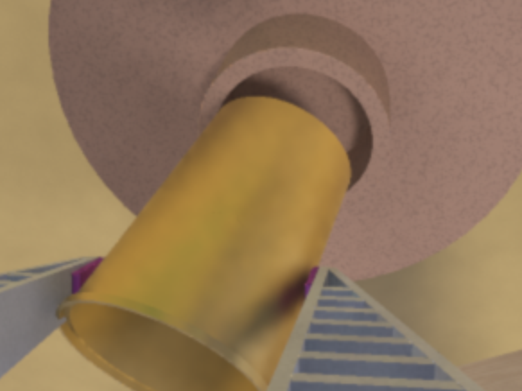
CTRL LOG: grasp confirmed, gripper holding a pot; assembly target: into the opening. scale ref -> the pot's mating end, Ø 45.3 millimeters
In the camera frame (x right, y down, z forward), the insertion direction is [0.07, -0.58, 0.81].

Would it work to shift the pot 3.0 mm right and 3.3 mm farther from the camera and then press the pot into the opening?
Not yet. Swing the pot's rear end 11 degrees right and 19 degrees closer to the camera, pivoting on its tip. Then make that move, and push it straight in.
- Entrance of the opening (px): [293, 141]
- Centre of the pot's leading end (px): [280, 155]
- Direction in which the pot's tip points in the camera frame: [0.33, -0.74, 0.59]
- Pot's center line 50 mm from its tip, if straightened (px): [253, 260]
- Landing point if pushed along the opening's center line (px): [286, 130]
